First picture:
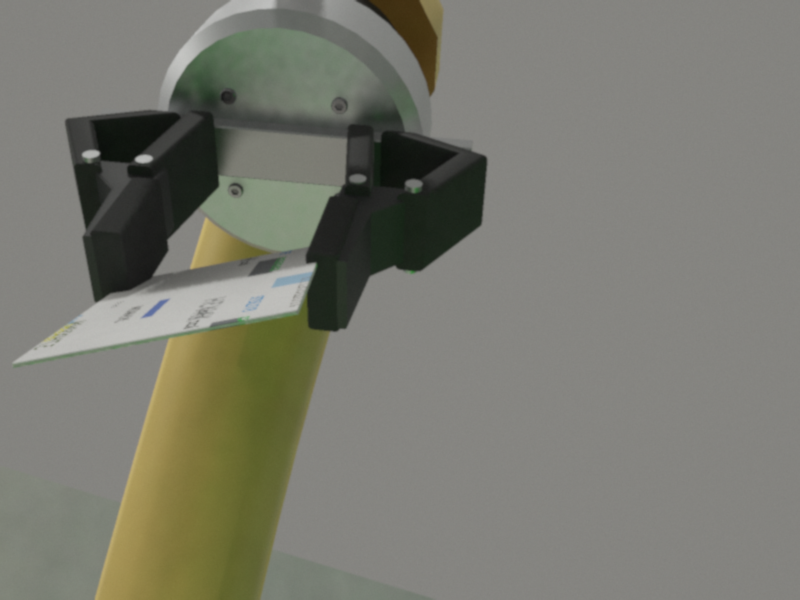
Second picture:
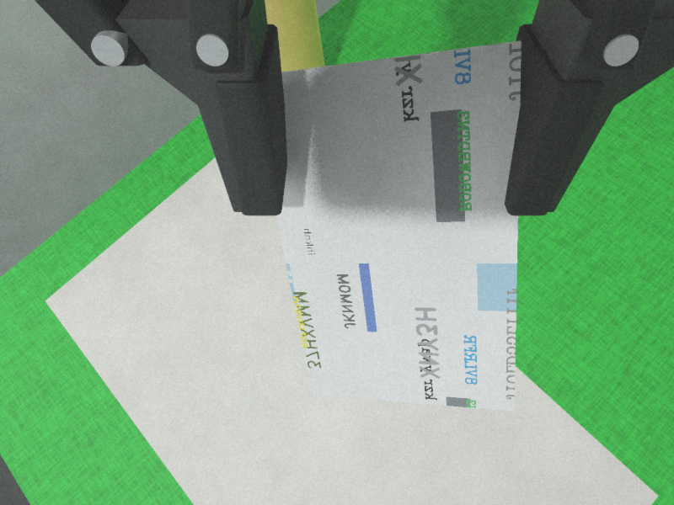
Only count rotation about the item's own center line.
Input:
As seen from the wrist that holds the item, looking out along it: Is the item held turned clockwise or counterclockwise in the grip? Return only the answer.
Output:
Clockwise
